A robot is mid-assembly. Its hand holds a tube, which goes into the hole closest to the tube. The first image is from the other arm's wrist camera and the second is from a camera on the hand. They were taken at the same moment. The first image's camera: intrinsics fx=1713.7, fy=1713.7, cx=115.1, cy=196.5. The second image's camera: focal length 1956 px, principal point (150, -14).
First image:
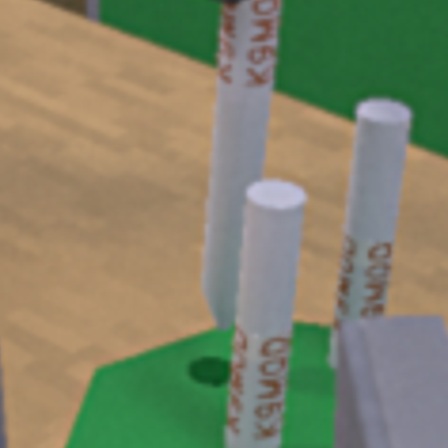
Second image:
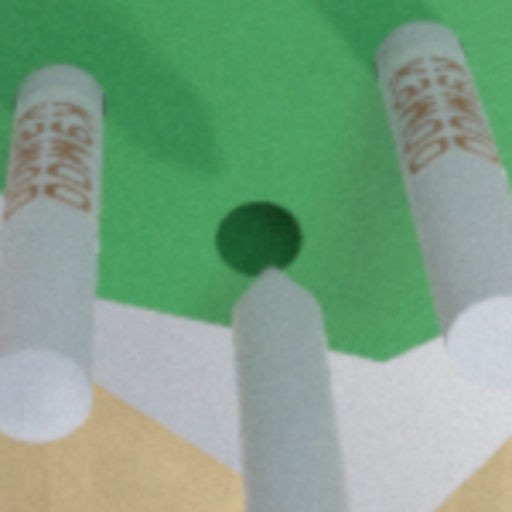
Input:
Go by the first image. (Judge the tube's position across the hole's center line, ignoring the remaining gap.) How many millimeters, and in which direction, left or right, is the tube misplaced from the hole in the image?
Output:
1.2 mm, right
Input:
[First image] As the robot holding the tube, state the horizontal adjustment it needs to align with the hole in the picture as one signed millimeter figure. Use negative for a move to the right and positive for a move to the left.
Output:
+1.2 mm
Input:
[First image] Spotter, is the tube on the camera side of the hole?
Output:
Yes
